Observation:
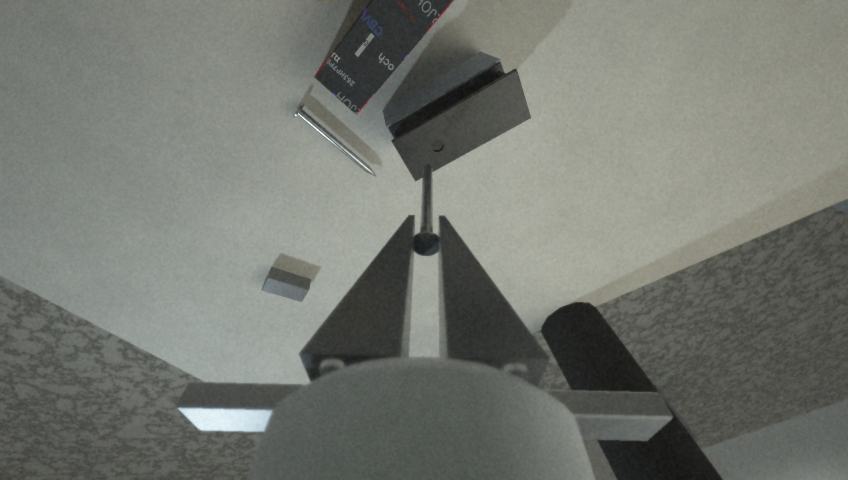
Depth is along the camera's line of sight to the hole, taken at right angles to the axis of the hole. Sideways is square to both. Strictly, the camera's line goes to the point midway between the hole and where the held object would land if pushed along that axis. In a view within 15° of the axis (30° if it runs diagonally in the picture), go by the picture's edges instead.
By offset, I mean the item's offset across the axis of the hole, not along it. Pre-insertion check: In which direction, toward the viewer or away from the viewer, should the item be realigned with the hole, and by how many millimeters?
Toward the viewer, 1.9 mm

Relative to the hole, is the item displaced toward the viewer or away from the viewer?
Away from the viewer

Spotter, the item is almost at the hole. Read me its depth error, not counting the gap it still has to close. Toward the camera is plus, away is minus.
-1.9 mm

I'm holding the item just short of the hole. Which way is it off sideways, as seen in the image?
Left.

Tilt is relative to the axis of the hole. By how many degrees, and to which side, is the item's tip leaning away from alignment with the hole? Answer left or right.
10.3 degrees, right

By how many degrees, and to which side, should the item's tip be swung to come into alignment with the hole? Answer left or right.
10.3 degrees, left
